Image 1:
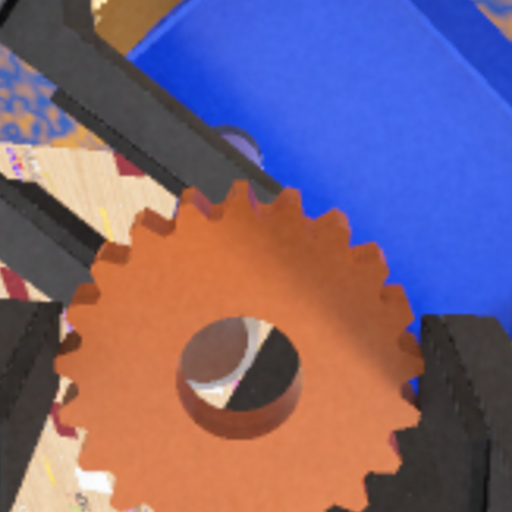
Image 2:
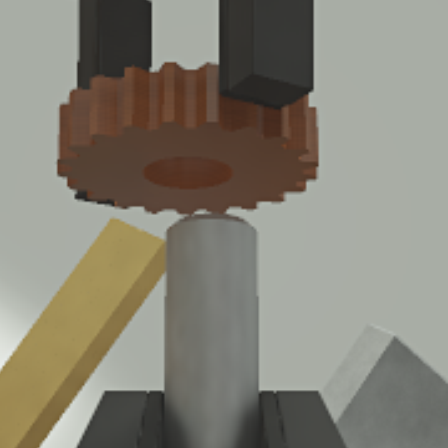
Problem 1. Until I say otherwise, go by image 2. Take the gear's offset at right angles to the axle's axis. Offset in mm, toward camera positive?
-3 mm
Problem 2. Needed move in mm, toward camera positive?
3 mm
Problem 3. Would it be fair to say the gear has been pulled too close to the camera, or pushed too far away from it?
pushed
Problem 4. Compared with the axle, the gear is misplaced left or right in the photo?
Left
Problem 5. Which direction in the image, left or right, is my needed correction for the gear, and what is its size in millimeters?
Right, 3 mm
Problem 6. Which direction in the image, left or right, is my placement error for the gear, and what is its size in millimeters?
Left, 3 mm
